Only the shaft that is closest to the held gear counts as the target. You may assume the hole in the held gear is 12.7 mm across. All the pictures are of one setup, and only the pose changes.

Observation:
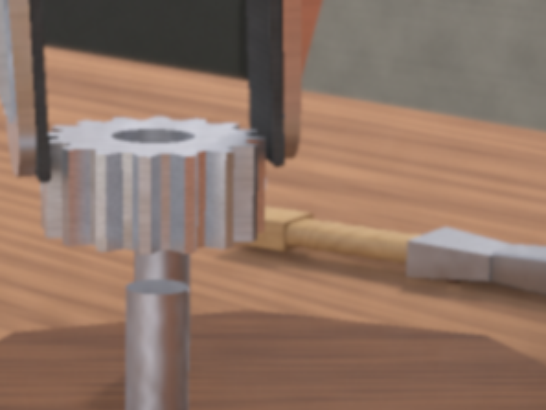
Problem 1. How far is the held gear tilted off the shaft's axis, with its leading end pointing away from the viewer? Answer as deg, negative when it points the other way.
0
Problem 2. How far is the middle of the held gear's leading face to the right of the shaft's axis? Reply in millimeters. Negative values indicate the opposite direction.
-0.6
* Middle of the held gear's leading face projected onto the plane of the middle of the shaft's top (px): (153, 286)

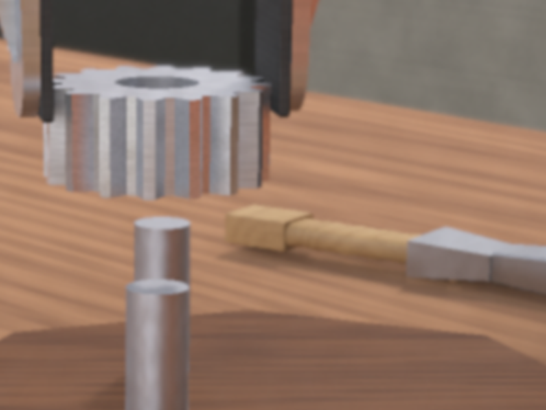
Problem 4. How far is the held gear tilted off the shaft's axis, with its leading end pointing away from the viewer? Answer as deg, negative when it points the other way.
0
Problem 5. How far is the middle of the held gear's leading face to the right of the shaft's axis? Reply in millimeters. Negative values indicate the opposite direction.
0.0
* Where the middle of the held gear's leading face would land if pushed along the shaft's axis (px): (157, 287)

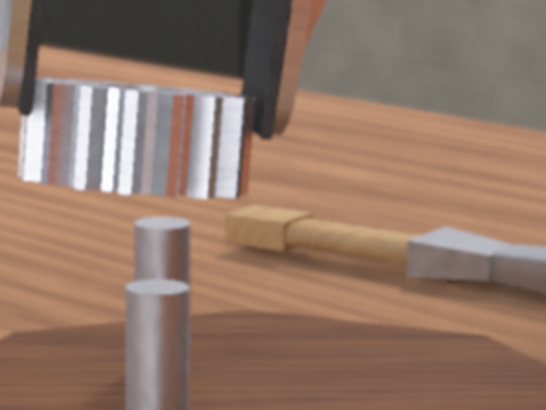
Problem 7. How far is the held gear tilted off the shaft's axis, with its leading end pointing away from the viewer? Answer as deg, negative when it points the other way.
-7
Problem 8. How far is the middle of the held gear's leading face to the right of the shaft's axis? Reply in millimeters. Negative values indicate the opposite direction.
-3.6
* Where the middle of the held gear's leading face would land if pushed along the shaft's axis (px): (133, 297)

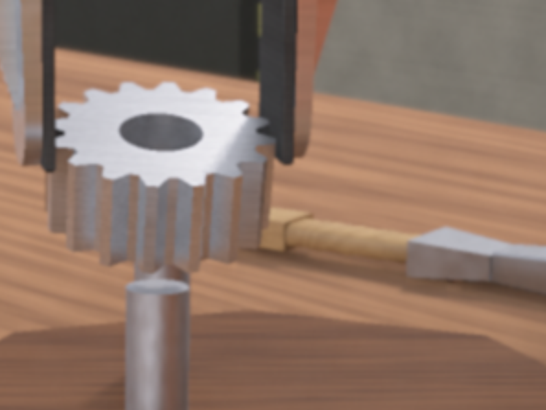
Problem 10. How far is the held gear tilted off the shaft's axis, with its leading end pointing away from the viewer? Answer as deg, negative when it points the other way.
17
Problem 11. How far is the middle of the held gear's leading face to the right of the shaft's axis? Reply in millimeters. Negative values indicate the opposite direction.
0.0
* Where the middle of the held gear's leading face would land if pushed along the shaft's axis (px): (157, 288)

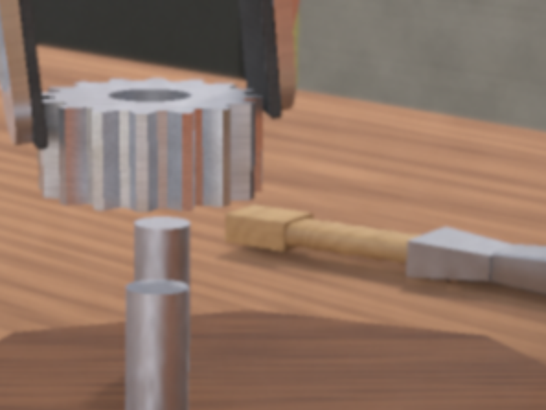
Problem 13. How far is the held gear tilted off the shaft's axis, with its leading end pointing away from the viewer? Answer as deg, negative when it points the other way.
0
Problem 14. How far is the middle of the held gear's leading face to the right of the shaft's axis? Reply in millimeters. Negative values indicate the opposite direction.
-1.0
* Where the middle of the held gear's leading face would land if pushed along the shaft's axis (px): (150, 284)
